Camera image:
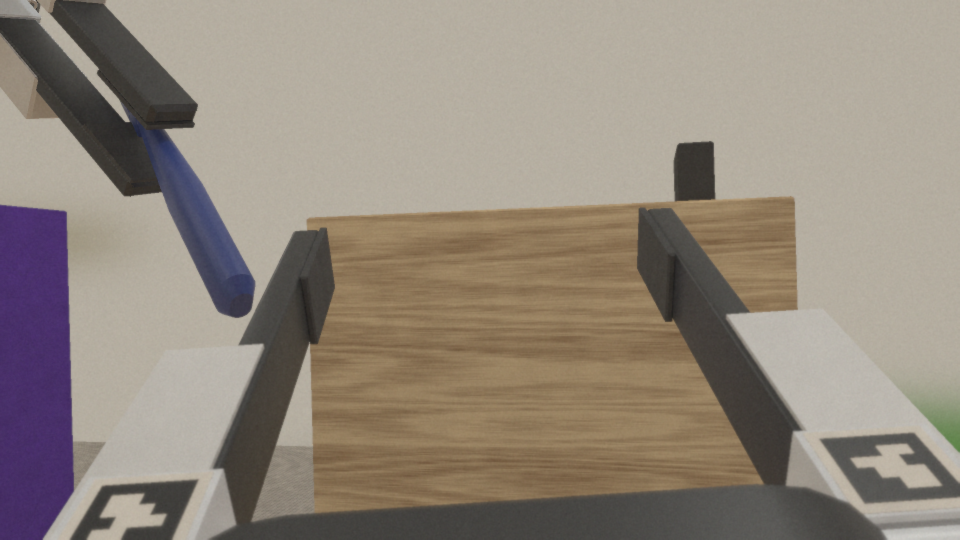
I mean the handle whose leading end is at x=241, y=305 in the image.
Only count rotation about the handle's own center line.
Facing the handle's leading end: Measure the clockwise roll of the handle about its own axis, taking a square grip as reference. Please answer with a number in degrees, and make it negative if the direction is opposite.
-11
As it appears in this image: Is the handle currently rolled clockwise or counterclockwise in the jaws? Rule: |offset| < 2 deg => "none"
counterclockwise
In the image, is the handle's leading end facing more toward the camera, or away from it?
toward
